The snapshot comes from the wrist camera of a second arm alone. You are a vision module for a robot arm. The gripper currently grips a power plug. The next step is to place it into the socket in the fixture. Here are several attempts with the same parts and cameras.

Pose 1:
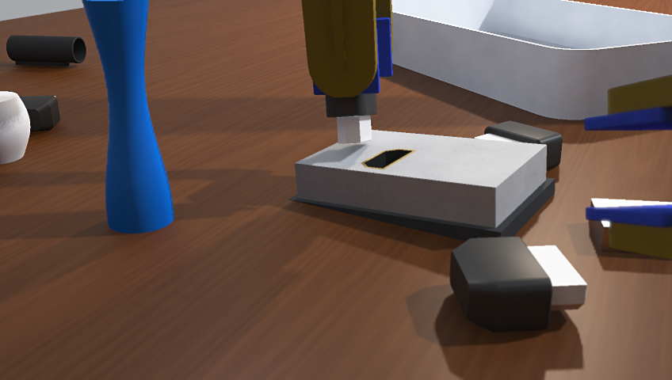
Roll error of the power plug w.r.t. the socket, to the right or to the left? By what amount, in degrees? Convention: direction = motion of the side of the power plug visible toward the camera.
20.4° right
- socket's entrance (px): [386, 158]

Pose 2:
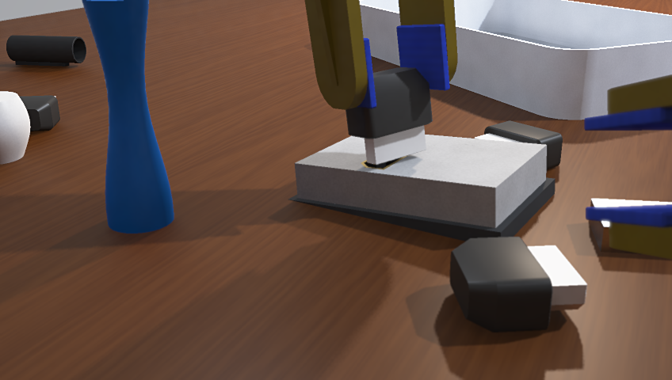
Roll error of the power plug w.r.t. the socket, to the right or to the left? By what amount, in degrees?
23.3° left
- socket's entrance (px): [386, 158]

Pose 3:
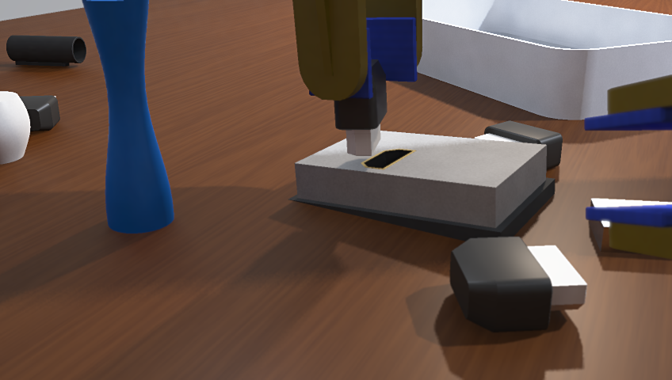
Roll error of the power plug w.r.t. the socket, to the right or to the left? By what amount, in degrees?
21.4° right
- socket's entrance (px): [386, 158]

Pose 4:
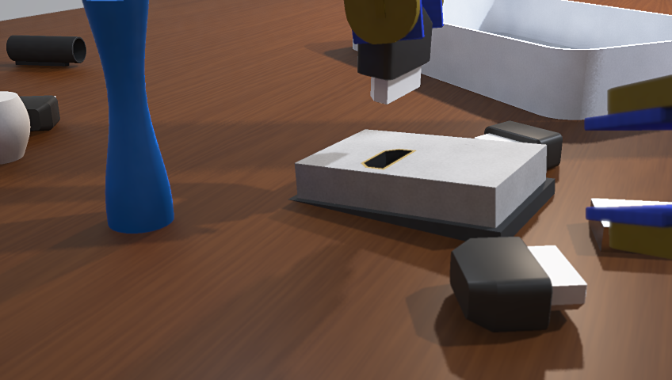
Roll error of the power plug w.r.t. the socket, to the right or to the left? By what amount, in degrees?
3.8° left
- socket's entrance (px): [386, 158]

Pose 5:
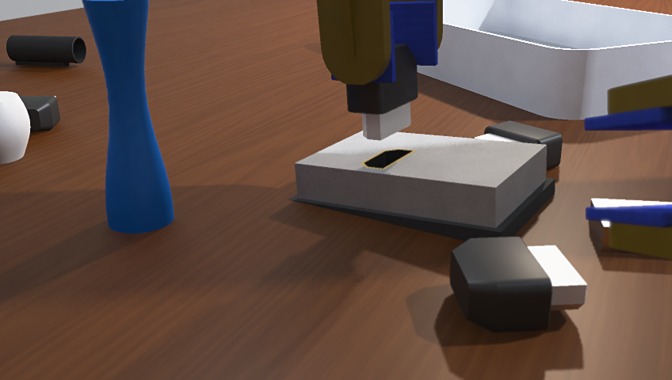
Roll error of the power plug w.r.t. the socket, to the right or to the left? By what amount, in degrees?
0.0°
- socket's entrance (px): [386, 158]

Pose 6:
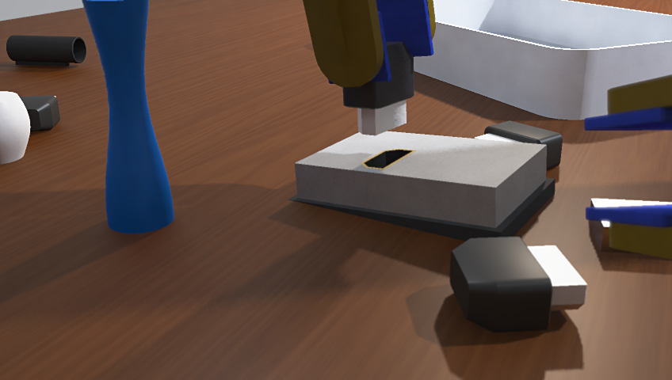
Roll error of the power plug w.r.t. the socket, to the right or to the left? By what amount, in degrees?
0.4° left
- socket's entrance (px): [386, 158]

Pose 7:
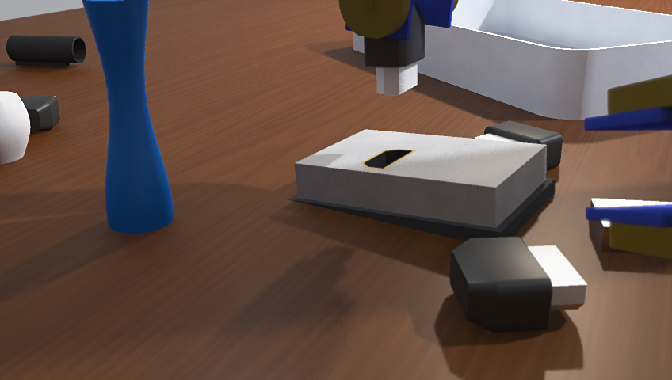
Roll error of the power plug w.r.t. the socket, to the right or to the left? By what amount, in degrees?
10.9° right
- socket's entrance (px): [386, 158]
